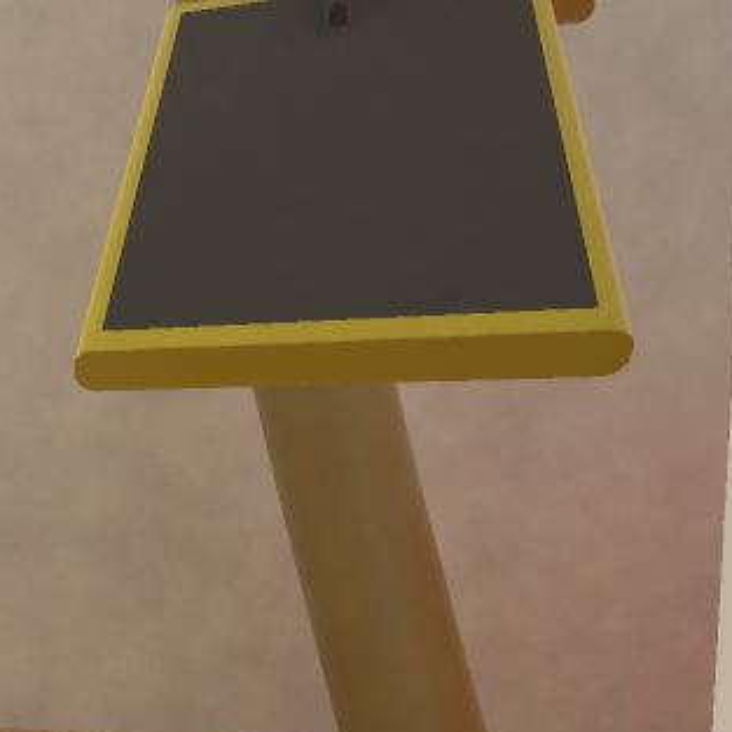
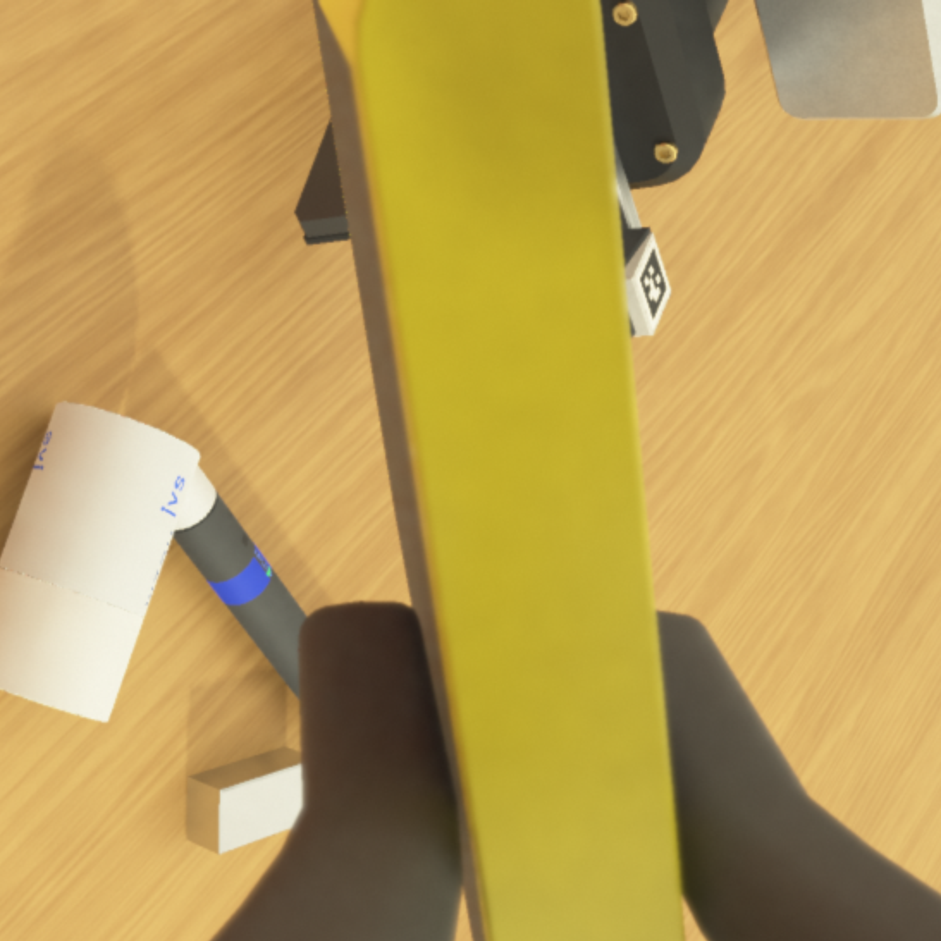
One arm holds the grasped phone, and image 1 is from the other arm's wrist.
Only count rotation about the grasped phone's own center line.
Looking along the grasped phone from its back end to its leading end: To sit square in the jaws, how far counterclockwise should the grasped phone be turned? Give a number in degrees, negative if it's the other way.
-11.6

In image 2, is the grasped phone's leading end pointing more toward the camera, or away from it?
Away

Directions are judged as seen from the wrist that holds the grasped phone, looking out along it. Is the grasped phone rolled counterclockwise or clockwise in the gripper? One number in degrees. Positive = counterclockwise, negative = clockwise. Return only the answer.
+11.6

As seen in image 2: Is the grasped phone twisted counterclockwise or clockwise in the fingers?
Counterclockwise
